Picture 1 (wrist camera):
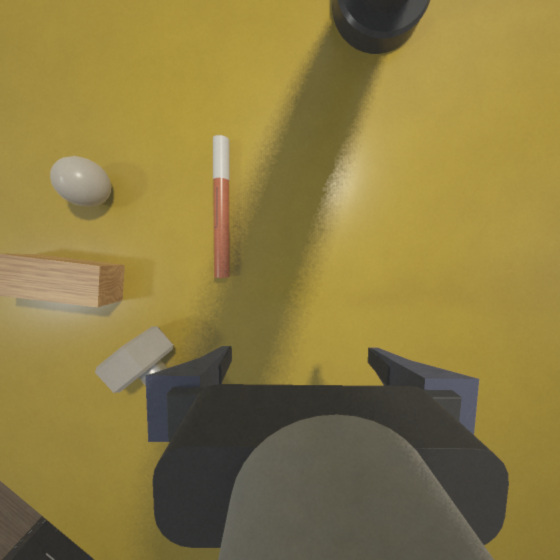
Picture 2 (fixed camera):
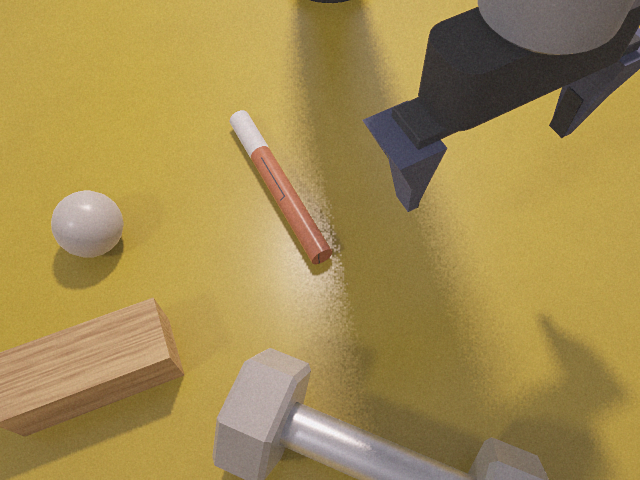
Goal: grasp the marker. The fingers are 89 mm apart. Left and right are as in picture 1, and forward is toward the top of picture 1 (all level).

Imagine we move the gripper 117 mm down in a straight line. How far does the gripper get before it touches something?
About 111 mm
